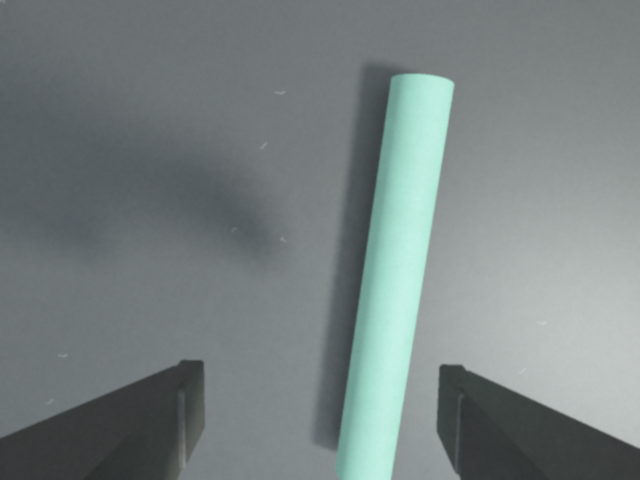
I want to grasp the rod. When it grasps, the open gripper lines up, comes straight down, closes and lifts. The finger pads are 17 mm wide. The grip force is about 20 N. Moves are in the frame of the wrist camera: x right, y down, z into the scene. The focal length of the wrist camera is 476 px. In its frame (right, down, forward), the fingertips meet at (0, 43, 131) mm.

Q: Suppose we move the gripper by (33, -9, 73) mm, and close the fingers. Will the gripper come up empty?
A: No.

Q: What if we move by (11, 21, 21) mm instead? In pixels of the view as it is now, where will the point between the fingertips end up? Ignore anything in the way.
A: (355, 441)

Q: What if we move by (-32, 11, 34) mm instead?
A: (229, 395)
